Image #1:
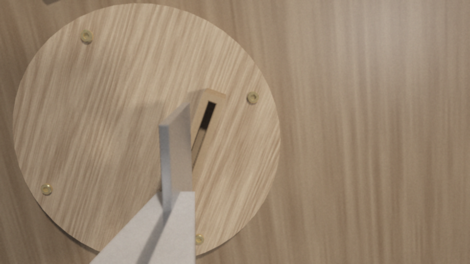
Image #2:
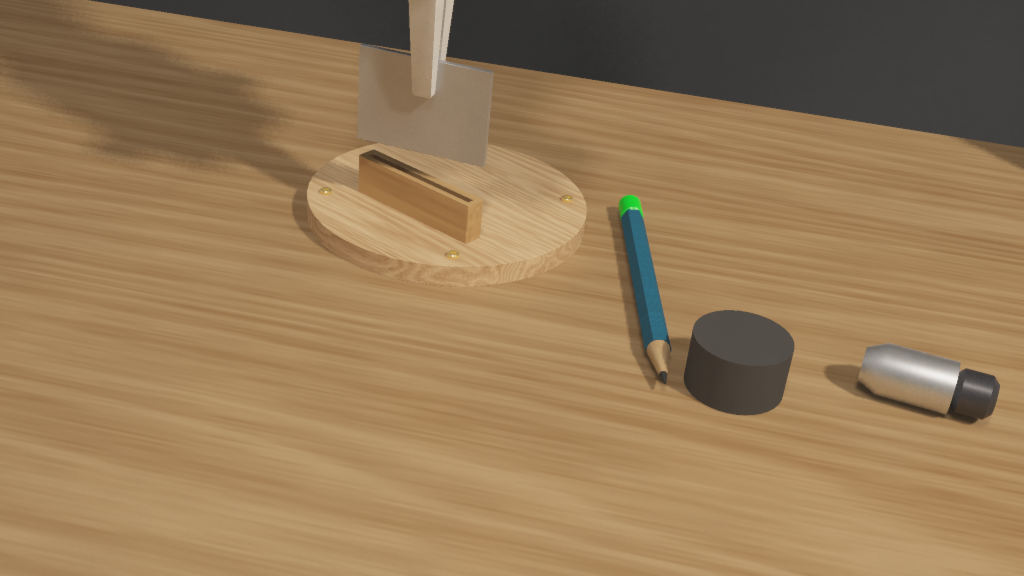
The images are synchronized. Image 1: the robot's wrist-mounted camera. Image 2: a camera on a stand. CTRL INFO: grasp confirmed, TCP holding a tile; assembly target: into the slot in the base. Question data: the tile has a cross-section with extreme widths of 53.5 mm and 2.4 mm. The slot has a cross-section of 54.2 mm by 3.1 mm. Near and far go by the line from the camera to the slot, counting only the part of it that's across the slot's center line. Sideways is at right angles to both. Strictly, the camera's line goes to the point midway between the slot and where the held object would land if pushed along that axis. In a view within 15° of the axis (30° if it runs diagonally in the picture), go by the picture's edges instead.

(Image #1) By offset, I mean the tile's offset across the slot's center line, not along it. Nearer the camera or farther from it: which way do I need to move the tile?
Farther from it.
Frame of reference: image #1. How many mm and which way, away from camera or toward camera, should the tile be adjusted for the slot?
0.9 mm away from the camera.
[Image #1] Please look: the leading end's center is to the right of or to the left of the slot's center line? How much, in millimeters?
Right, 1.1 mm
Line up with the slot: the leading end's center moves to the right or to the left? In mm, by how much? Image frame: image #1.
Left, 1.1 mm
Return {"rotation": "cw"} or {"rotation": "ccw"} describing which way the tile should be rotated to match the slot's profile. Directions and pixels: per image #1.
{"rotation": "cw"}
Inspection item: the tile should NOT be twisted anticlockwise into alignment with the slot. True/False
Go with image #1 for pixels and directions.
True
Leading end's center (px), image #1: [188, 176]
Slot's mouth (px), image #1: [189, 167]
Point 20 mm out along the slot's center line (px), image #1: [181, 186]
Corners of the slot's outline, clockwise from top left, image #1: [208, 101], [216, 104], [171, 227], [164, 225]
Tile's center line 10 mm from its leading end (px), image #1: [184, 187]
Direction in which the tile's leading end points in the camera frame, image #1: [0.00, -0.22, 0.98]
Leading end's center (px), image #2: [420, 151]
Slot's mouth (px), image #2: [419, 176]
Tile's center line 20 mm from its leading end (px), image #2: [423, 103]
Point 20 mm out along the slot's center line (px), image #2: [422, 130]
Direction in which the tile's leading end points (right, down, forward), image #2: [-0.09, 0.85, 0.51]
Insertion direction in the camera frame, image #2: [-0.09, 0.85, 0.51]
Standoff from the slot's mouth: 11.6 mm
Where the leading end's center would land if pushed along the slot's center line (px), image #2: [419, 178]
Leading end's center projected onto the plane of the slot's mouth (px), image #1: [192, 166]
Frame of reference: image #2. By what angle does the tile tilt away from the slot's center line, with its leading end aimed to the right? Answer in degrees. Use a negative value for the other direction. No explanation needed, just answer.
0
